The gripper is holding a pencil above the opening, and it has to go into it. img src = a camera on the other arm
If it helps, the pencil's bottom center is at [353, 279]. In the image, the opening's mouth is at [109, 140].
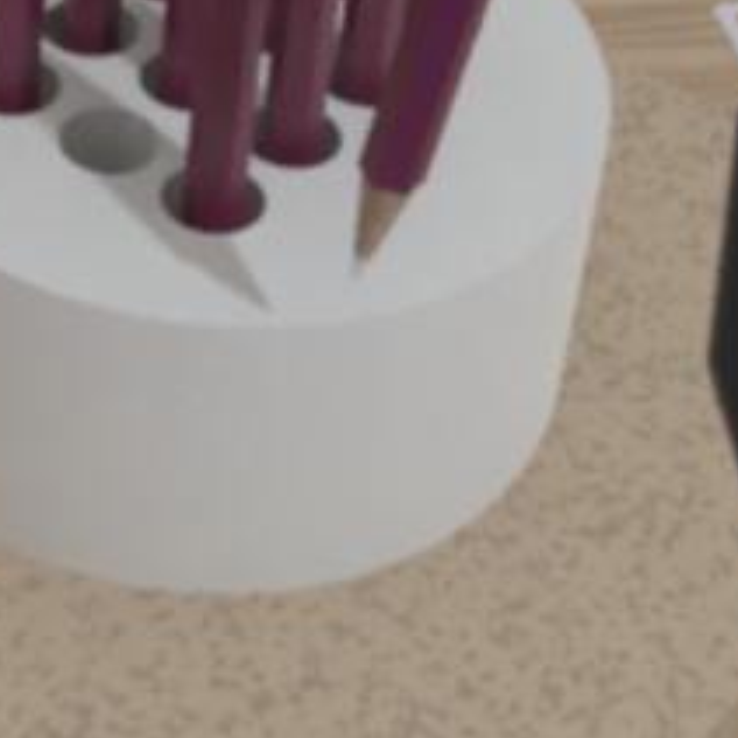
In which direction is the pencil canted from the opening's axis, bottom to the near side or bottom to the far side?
near side
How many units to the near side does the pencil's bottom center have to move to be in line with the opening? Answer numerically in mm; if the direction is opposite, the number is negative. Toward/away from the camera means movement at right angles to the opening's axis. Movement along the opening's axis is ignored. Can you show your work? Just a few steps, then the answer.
Bottom at [353, 279], opening at [109, 140]
Gap along the axis ≈ 12.5 mm
Pushed straight in, it lands at [341, 363]
Its miss has a component of 195.5 px to the near side
Scale that way ≈ 5.86 px/mm
Offset = 195.5 / 5.86 = 33.4 mm
Final answer: -33.4
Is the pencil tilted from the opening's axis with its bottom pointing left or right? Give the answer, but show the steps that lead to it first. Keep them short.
Bottom at [353, 279]
30 mm back along its center line: [430, 60]
If it were straight, that would be at [385, 59]
The difference has a component of 45.2 px right
At about 9.87 px/mm, that's 45.2 / 9.87 = 4.6 mm
Its rear end leans asin(4.6 / 30) = 9° that way, so its bottom points left
Final answer: left
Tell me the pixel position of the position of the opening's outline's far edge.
[114, 107]
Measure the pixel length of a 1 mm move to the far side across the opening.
5.4
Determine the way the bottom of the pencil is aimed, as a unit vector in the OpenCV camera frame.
[-0.22, 0.83, 0.52]
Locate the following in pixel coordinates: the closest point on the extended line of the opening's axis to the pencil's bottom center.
[115, 58]
